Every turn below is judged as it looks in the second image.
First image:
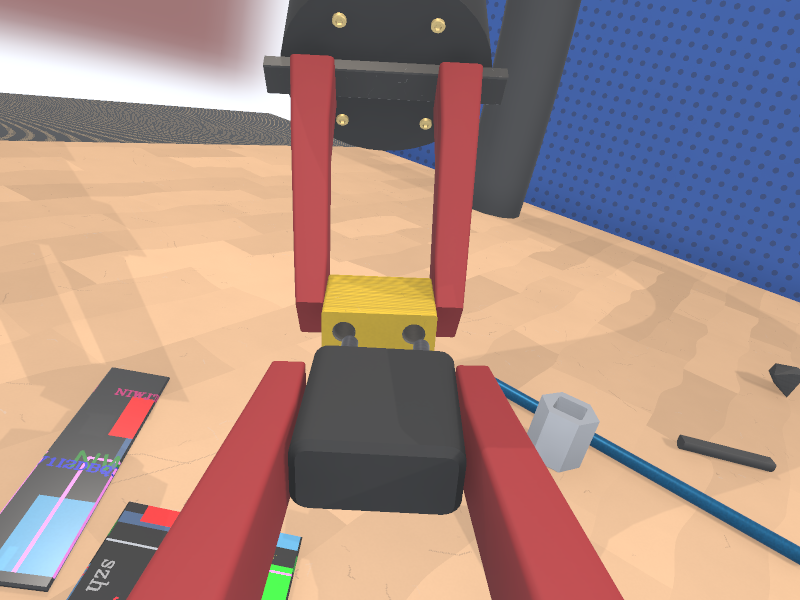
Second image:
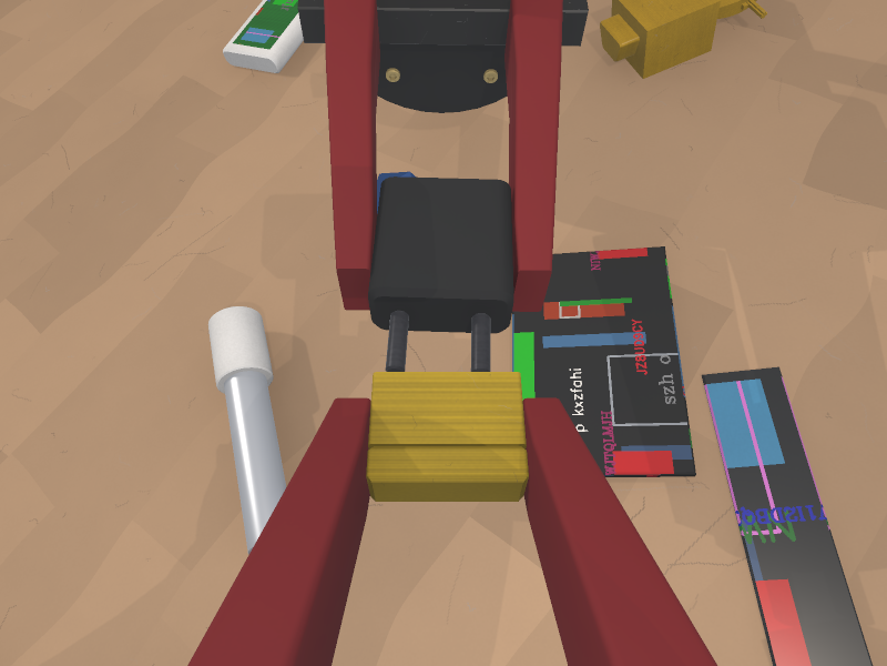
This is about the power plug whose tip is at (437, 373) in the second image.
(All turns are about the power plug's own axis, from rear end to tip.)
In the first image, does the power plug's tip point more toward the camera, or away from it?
away
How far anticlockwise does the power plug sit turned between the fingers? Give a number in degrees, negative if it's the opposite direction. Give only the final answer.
1
